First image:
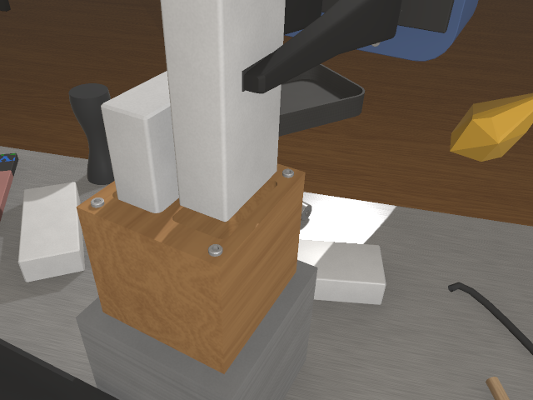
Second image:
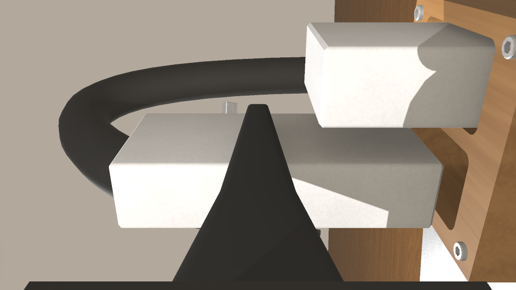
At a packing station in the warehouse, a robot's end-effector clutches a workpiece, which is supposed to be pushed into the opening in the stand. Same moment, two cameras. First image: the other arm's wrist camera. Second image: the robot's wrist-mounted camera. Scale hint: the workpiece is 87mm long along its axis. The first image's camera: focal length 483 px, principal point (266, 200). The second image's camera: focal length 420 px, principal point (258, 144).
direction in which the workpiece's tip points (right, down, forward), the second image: [1.00, 0.00, 0.00]
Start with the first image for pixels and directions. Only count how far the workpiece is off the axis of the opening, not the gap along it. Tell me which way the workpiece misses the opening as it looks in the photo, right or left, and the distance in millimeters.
Right, 1.3 millimeters
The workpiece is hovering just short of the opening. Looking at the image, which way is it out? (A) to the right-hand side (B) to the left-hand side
A
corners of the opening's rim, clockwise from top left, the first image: (169, 219), (230, 166), (280, 182), (224, 241)
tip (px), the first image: (230, 188)
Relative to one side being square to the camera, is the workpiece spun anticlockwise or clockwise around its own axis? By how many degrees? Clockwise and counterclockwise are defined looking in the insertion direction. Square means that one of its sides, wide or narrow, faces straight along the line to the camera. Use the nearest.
32° clockwise
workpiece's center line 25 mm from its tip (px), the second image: (333, 165)
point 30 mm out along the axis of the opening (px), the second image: (334, 161)
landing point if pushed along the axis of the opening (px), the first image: (231, 199)
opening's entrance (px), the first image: (227, 199)
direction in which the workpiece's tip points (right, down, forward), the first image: [-0.03, 0.81, 0.59]
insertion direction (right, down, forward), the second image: [1.00, 0.00, 0.00]
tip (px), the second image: (414, 165)
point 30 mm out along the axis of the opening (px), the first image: (226, 130)
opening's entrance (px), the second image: (430, 161)
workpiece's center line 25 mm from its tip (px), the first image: (229, 130)
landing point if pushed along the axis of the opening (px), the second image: (431, 165)
